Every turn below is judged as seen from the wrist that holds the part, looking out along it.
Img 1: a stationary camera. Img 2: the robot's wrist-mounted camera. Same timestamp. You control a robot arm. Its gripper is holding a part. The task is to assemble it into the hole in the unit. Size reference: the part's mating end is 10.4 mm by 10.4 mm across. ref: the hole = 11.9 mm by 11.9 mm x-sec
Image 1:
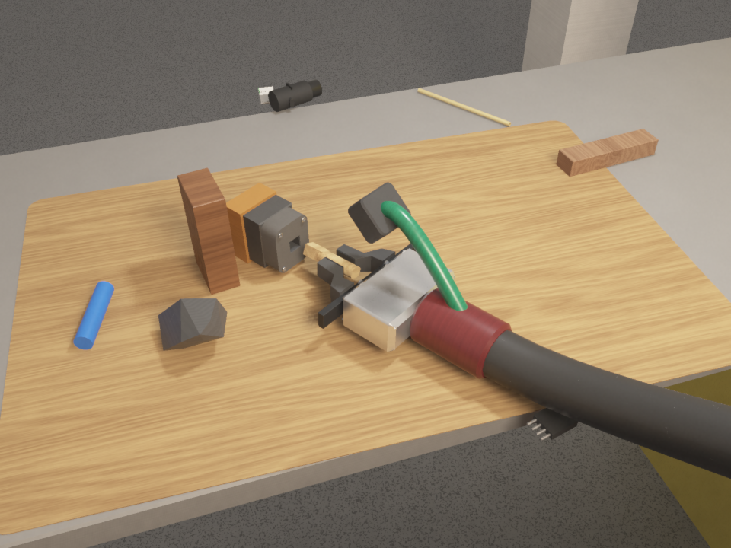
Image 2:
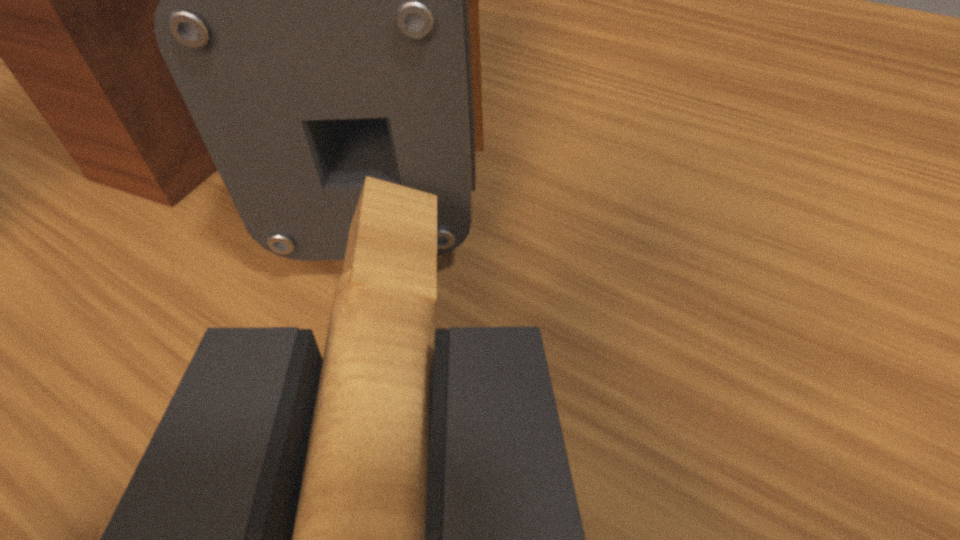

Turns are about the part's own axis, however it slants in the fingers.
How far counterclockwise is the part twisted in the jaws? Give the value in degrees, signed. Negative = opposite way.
-21.6
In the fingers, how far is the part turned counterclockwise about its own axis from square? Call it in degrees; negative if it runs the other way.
-21.6
